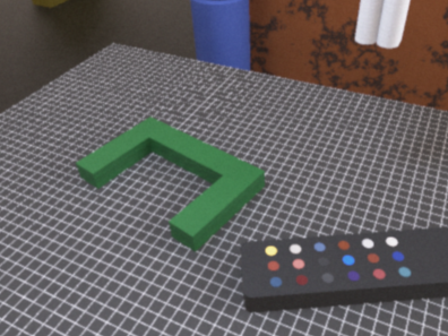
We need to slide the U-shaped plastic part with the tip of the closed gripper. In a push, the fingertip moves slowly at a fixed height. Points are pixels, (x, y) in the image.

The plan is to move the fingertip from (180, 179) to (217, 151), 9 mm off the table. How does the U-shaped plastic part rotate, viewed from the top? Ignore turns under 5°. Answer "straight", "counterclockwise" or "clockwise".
counterclockwise
